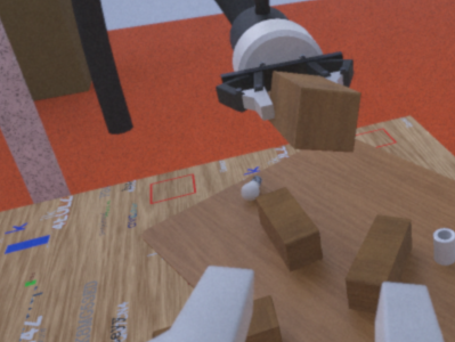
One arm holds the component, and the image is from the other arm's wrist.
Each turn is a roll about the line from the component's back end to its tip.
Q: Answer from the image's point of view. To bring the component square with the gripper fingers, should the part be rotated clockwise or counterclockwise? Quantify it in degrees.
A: 17° counterclockwise
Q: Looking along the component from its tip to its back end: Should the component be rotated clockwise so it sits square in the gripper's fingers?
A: No
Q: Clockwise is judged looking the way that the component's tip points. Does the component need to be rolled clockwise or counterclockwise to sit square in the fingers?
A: Clockwise
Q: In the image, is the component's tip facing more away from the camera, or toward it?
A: Toward
